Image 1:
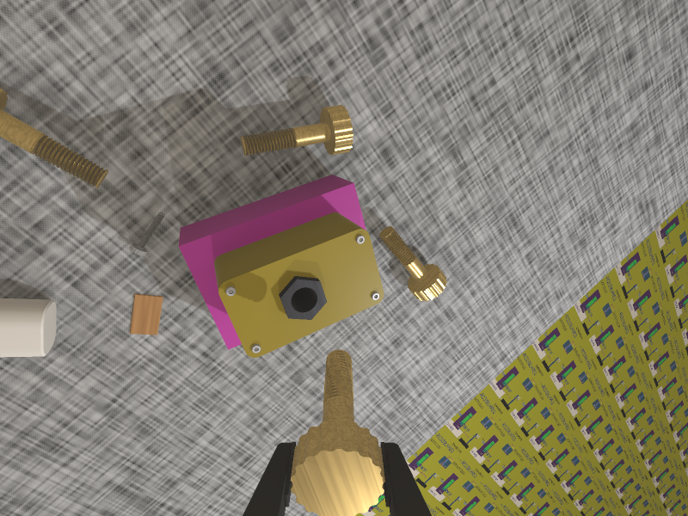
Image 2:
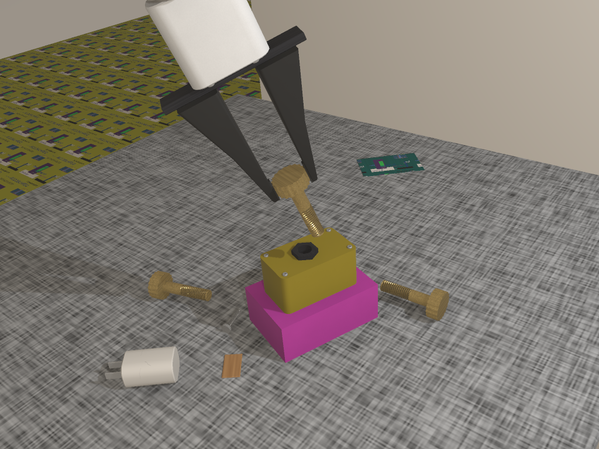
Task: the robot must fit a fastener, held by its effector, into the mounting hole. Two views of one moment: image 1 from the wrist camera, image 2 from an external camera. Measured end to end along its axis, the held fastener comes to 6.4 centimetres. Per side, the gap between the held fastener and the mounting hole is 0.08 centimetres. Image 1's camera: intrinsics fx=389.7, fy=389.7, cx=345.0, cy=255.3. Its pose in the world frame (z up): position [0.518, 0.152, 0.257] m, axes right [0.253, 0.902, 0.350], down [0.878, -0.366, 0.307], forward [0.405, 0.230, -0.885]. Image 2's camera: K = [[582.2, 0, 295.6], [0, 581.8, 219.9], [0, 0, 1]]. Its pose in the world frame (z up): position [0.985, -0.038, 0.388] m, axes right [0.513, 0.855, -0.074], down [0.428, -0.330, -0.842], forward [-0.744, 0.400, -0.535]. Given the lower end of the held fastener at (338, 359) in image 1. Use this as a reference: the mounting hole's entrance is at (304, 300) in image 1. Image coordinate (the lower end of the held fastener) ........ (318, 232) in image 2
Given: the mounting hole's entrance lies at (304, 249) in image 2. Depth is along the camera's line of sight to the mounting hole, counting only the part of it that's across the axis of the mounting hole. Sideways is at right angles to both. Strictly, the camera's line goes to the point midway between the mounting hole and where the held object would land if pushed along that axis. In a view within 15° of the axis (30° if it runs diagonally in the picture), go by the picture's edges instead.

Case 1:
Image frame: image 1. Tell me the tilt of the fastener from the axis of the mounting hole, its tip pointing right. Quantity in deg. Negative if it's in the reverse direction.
18

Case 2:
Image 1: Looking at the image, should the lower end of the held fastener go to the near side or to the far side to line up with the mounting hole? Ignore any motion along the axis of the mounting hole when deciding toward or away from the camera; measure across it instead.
Near side

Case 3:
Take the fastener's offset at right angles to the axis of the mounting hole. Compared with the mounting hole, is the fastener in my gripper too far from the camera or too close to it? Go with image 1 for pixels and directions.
It's too far from the camera.

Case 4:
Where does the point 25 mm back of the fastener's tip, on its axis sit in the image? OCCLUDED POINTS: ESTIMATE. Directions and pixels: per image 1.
(338, 397)

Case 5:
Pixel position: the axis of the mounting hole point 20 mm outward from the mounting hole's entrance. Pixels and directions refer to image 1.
(315, 318)

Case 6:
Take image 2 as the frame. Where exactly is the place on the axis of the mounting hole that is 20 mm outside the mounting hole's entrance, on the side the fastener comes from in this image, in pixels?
(303, 230)

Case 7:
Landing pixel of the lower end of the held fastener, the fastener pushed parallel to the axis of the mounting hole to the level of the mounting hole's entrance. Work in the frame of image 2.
(319, 259)

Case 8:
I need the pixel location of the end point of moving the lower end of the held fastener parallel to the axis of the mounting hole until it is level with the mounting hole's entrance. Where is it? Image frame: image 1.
(321, 331)

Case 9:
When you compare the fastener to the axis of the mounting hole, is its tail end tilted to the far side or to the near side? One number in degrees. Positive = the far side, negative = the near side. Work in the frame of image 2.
-6

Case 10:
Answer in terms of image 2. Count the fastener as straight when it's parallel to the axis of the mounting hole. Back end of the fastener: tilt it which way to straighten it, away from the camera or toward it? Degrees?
Away from the camera, 6°

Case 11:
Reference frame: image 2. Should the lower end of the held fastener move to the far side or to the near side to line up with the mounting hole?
Far side
